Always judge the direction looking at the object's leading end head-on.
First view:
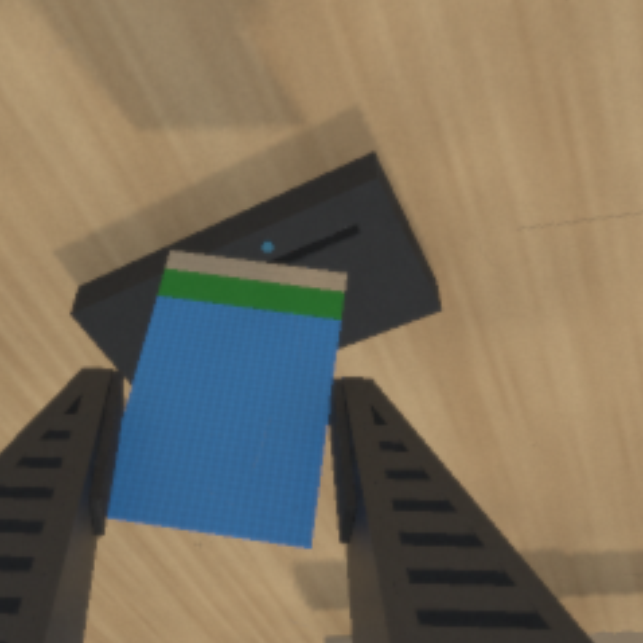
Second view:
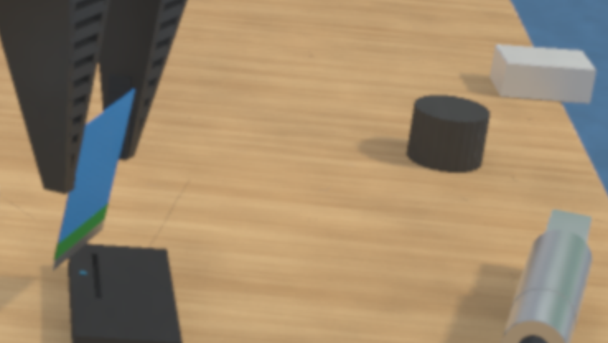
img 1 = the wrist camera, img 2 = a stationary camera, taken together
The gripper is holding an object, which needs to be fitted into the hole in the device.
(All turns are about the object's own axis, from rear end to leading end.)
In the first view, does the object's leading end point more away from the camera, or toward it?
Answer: Away
